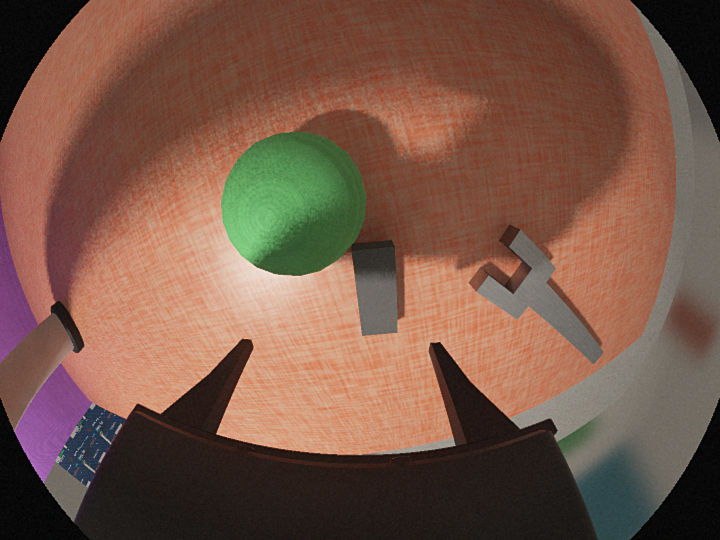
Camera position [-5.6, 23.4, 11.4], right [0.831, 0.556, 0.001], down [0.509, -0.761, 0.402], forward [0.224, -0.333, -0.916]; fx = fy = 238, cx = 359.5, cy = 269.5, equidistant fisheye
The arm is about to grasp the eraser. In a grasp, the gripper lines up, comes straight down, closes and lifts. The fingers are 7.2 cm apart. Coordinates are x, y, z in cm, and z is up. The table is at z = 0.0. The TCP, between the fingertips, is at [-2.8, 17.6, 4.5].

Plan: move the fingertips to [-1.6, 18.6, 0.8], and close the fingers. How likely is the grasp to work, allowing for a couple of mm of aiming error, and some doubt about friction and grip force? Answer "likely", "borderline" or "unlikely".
likely
